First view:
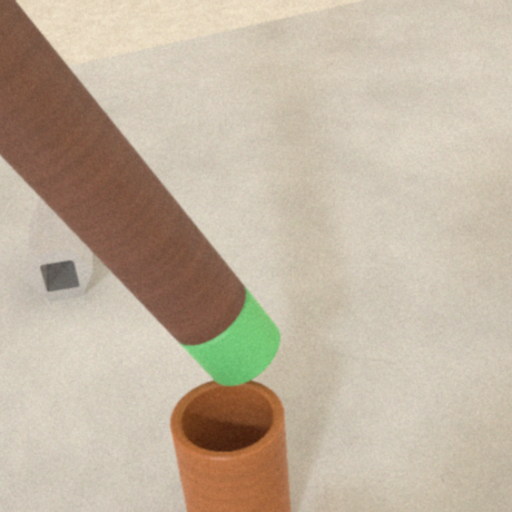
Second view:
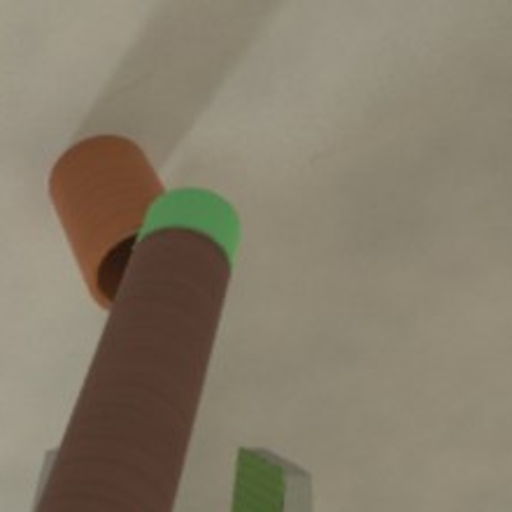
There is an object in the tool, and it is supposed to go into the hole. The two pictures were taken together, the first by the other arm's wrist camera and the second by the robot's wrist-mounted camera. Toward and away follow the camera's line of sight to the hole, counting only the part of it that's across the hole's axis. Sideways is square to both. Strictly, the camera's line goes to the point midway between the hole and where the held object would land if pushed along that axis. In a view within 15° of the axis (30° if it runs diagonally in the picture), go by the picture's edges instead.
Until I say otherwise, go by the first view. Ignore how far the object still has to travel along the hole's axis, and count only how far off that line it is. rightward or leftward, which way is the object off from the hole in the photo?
rightward
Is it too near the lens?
No
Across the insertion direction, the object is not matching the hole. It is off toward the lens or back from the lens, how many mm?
Back from the lens, 13.1 mm.
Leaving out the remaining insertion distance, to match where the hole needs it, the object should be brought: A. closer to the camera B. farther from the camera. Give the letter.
A
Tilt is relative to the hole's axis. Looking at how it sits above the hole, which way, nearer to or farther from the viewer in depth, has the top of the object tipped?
Toward the viewer
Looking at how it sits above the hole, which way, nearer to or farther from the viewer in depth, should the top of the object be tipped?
Away from the viewer
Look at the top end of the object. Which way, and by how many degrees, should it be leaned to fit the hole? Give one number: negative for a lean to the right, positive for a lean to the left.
-27°
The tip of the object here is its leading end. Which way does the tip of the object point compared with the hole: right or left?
Right
